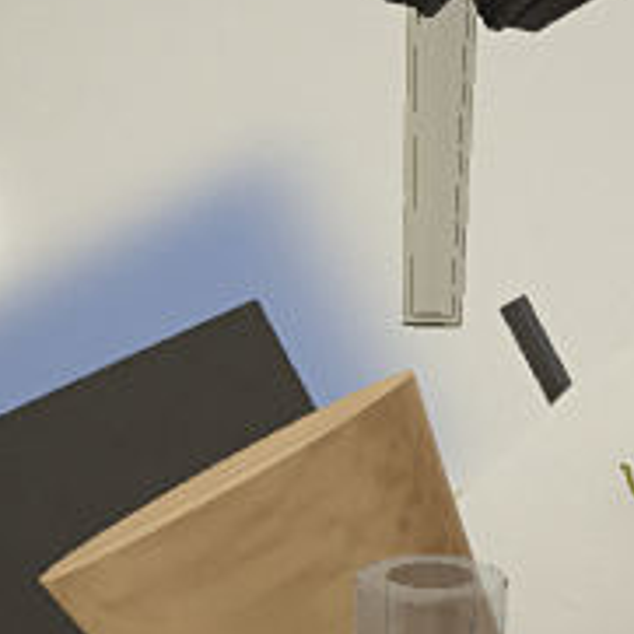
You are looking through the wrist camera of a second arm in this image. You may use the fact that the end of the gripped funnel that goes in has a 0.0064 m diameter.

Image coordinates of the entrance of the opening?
[431, 575]
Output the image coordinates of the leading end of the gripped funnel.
[431, 325]
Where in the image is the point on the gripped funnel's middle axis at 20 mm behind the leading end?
[439, 92]
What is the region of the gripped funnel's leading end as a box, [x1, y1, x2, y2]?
[402, 322, 461, 327]
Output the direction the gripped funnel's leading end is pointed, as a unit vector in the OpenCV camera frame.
[-0.03, 0.99, 0.13]
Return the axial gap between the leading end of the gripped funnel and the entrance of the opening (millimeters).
21.8 mm
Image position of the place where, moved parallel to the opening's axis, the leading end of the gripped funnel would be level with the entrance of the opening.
[426, 568]
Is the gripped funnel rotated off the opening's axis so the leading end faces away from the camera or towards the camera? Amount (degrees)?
0°
